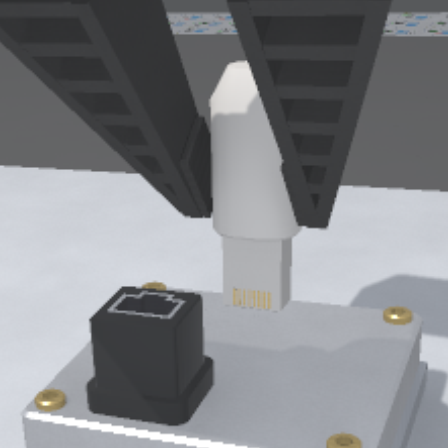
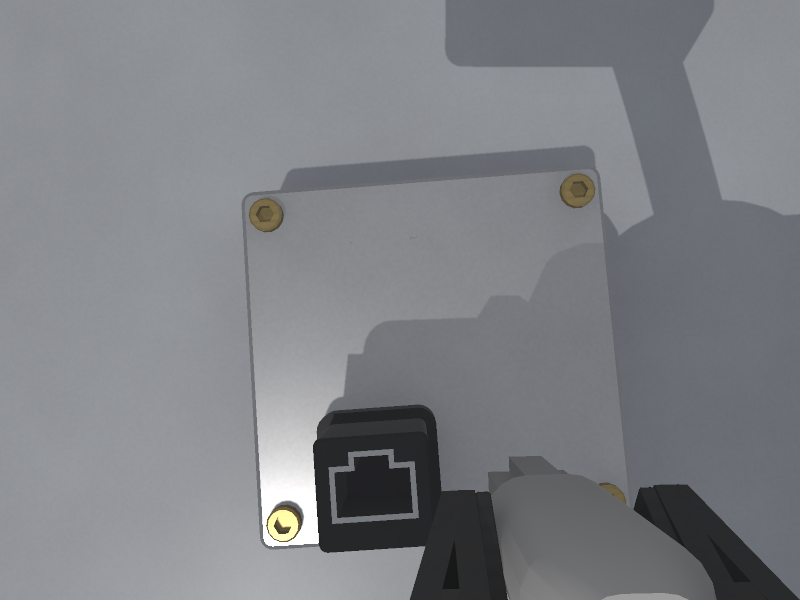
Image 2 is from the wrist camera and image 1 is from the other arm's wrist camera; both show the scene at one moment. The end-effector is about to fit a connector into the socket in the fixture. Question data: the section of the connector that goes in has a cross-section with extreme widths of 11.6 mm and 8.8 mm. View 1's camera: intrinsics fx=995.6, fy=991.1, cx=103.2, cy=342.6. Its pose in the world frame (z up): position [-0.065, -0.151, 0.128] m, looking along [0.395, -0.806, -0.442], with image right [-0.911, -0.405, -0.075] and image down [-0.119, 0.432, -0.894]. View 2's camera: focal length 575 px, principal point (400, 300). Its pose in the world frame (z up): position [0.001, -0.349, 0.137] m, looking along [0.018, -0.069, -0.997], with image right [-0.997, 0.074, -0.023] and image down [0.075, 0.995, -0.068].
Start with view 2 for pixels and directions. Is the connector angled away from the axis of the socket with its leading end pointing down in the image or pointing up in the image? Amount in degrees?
1.0° down

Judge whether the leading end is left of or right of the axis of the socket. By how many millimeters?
23.9 mm right

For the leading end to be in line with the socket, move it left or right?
left

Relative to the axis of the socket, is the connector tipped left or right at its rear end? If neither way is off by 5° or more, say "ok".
ok

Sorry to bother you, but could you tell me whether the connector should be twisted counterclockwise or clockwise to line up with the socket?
Counterclockwise

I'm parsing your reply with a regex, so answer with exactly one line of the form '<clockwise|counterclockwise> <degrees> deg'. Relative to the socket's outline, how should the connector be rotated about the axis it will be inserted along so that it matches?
counterclockwise 2.3 deg

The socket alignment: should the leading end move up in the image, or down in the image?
down

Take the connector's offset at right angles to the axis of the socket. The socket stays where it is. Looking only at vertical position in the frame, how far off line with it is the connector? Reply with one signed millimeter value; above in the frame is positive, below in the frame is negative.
+1.1 mm
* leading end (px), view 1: (257, 302)
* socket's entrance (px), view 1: (146, 305)
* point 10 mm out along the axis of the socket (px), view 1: (143, 261)
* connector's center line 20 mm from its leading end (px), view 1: (257, 205)
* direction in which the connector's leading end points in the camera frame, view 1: [0.07, 0.90, 0.43]
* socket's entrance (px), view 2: (373, 492)
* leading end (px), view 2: (526, 492)
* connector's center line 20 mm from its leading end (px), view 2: (558, 533)
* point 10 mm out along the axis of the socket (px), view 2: (368, 510)
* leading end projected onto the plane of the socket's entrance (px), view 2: (521, 486)
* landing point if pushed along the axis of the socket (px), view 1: (257, 319)

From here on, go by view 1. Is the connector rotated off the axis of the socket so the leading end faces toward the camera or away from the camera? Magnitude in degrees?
0.9° toward
